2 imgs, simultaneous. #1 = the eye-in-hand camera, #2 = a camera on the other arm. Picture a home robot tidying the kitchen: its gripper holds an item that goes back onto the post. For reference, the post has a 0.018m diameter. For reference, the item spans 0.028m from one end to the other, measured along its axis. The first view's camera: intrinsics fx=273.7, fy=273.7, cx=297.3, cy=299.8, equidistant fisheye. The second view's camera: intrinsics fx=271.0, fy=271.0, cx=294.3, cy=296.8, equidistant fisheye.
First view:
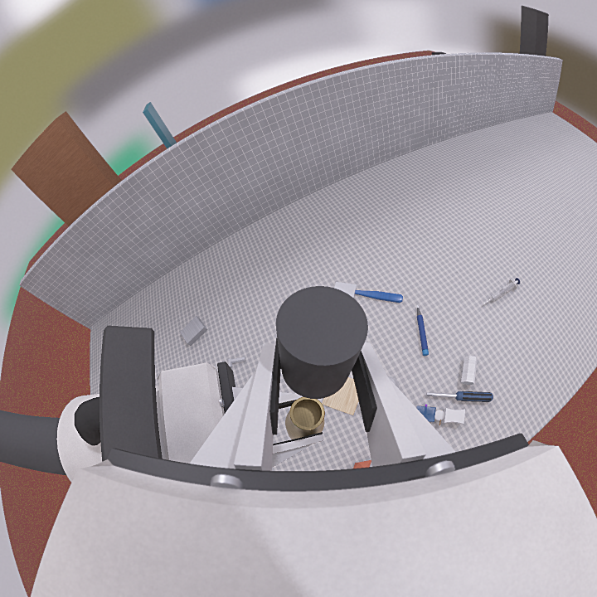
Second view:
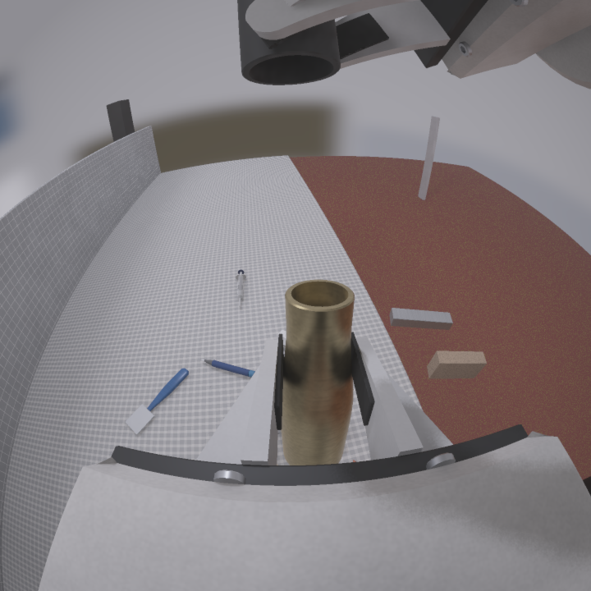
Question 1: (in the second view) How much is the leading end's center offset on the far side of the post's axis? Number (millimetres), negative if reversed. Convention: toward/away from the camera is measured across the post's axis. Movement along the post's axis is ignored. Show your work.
Leading end at (291, 71), post at (319, 292)
Gap along the axis ≈ 55.0 mm
Pushed straight on, it lands at (295, 289)
Its miss has a component of 3.0 px away from the camera
Scale that way ≈ 1.68 px/mm
Offset = 3.0 / 1.68 = 1.8 mm
So: 1.8

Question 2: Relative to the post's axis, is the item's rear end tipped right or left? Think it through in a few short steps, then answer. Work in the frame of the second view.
Leading end at (291, 71)
10 mm back along its center line: (288, 36)
If it were straight, that would be at (290, 36)
The difference has a component of 2.5 px left
At about 4.35 px/mm, that's 2.5 / 4.35 = 0.6 mm
Its rear end leans asin(0.6 / 10) = 3° that way, so its leading end points right
So: left

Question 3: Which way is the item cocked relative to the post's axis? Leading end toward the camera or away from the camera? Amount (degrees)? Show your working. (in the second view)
Leading end at (291, 71)
10 mm back along its center line: (288, 36)
If it were straight, that would be at (290, 36)
The difference has a component of 0.2 px away from the camera
At about 1.76 px/mm, that's 0.2 / 1.76 = 0.1 mm
Its rear end leans asin(0.1 / 10) = 1° that way, so its leading end points toward the camera
So: 1 degree toward
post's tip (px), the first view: (307, 412)
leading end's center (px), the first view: (315, 366)
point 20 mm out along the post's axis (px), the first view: (309, 405)
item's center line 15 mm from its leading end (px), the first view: (318, 346)
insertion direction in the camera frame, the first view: [-0.01, 0.54, 0.84]
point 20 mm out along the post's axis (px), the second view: (321, 214)
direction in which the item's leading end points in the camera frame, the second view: [0.08, 0.89, 0.44]
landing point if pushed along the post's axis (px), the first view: (308, 400)
